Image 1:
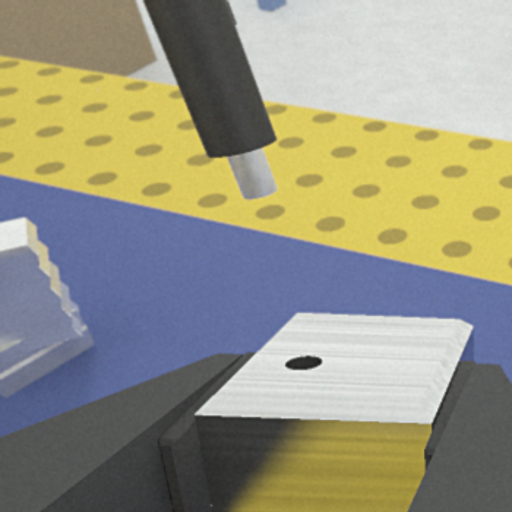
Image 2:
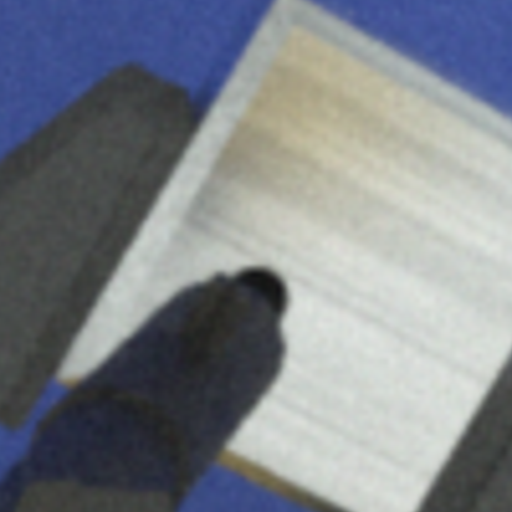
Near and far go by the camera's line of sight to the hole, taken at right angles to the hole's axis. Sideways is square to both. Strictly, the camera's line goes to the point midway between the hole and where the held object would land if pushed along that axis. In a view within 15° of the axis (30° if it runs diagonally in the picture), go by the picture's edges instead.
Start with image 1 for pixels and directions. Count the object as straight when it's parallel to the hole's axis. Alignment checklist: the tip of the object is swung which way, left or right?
right
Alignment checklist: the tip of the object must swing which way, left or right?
left
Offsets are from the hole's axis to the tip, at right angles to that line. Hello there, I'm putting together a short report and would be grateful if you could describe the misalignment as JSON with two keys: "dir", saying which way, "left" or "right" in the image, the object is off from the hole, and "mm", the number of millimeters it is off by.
{"dir": "left", "mm": 2}
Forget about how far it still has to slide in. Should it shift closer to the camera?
Yes
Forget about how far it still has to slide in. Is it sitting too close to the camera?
No
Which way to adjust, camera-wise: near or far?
Near.
